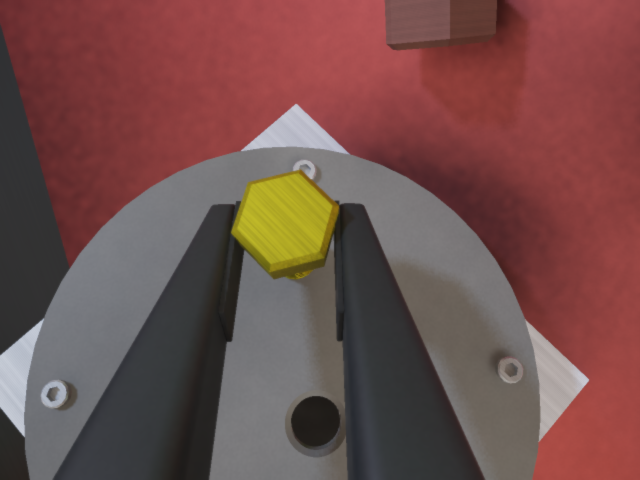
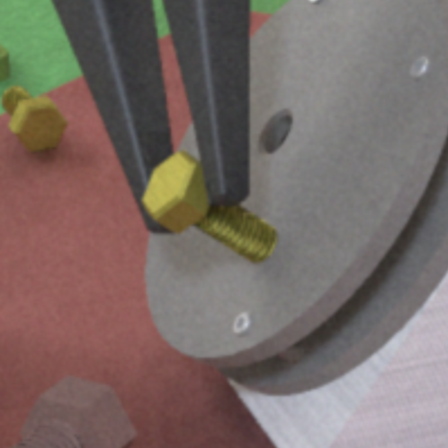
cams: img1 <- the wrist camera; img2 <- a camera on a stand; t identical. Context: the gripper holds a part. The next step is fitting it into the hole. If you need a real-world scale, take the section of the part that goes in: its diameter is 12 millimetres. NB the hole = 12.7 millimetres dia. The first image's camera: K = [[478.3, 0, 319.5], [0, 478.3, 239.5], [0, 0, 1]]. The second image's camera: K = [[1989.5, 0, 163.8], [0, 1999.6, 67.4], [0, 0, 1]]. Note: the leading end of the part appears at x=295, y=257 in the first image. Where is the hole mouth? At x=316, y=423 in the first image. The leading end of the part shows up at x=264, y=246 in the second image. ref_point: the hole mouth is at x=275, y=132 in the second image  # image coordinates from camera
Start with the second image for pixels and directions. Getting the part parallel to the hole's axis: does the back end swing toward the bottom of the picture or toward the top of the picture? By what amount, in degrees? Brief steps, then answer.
Tip at x=264, y=246
30 mm back along its center line: x=184, y=194
If it were straight, that would be at x=181, y=196
The difference has a component of 3.4 px toward the top of the picture
At about 3.71 px/mm, that's 3.4 / 3.71 = 0.9 mm
Its back end leans asin(0.9 / 30) = 2° that way, so its tip points toward the bottom of the picture
=> down, 2°

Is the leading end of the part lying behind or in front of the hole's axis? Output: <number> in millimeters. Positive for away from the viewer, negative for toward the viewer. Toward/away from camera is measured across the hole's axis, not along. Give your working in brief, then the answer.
Tip at x=264, y=246, hole at x=275, y=132
Gap along the axis ≈ 0.4 mm
Pushed straight in, it lands at x=265, y=246
Its miss has a component of 50.7 px toward the viewer
Scale that way ≈ 1.68 px/mm
Offset = 50.7 / 1.68 = 30.2 mm
=> -30.2

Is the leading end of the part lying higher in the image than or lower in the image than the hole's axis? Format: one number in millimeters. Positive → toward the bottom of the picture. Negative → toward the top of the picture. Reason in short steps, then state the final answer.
Tip at x=264, y=246, hole at x=275, y=132
Gap along the axis ≈ 0.4 mm
Pushed straight in, it lands at x=265, y=246
Its miss has a component of 102.3 px toward the bottom of the picture
Scale that way ≈ 3.53 px/mm
Offset = 102.3 / 3.53 = 29.0 mm
=> 29.0

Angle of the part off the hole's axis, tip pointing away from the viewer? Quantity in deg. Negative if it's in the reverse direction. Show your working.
Tip at x=264, y=246
30 mm back along its center line: x=184, y=194
If it were straight, that would be at x=181, y=196
The difference has a component of 1.7 px toward the viewer
At about 1.65 px/mm, that's 1.7 / 1.65 = 1.0 mm
Its back end leans asin(1.0 / 30) = 2° that way, so its tip points away from the viewer
=> 2
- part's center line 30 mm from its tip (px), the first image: x=287, y=227
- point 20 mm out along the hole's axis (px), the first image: x=319, y=434
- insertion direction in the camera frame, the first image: [-0.04, 0.25, 0.97]
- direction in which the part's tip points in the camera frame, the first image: [0.00, 0.25, 0.97]
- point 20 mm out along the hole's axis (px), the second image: x=222, y=99
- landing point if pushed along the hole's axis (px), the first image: x=295, y=258
